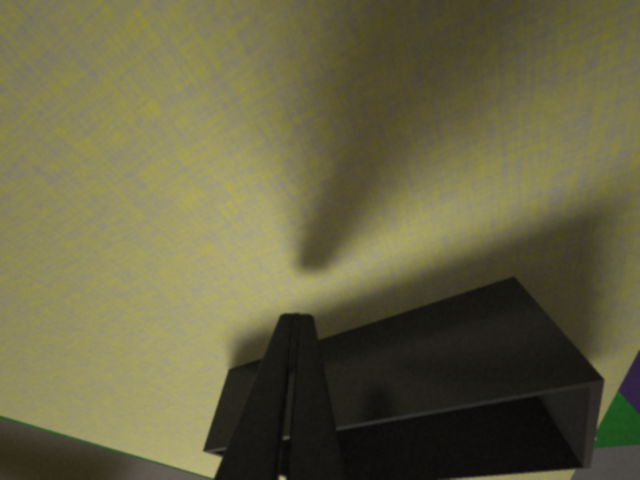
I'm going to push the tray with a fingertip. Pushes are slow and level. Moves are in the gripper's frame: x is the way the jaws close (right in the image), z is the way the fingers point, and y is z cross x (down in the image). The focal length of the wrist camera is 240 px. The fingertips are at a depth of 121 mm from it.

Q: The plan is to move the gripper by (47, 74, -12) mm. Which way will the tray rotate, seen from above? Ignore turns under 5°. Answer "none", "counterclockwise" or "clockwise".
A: none

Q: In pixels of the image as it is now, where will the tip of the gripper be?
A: (370, 385)

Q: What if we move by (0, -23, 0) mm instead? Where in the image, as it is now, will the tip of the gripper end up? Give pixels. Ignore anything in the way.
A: (294, 292)
